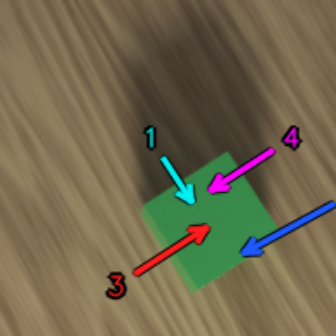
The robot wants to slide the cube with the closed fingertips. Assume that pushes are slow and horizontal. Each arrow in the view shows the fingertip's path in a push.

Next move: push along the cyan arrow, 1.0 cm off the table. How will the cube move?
It slides along with almost no turn.
